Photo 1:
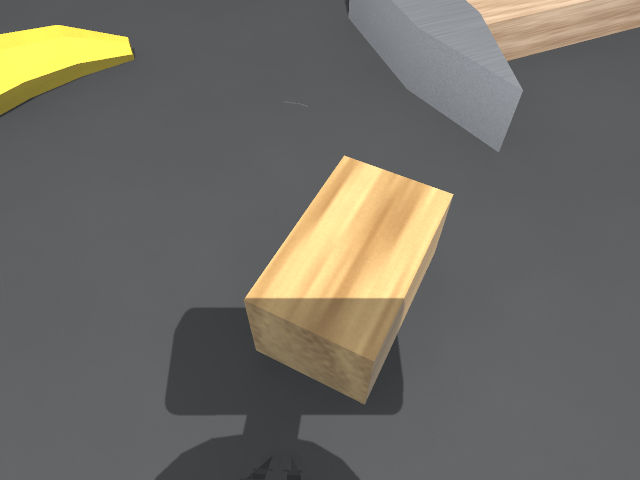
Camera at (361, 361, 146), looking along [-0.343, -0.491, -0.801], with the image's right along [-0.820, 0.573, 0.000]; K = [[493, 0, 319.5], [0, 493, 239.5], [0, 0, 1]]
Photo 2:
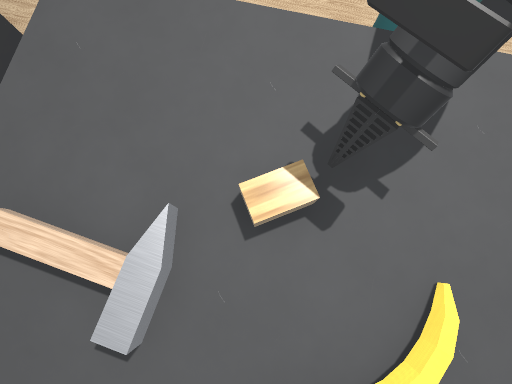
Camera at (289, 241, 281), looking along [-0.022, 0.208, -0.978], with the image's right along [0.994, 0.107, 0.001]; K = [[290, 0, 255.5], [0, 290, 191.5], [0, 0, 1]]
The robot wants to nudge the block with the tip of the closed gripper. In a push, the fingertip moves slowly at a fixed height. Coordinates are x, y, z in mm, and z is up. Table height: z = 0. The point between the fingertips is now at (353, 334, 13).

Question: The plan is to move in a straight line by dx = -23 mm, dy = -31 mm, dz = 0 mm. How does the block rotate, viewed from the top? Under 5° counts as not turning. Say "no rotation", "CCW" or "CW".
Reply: CW

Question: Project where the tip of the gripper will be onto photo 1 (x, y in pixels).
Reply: (293, 331)

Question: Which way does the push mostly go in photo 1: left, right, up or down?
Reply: up

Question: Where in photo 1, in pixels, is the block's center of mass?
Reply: (353, 272)

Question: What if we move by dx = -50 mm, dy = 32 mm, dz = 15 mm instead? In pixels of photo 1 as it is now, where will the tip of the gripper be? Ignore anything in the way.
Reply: (542, 450)
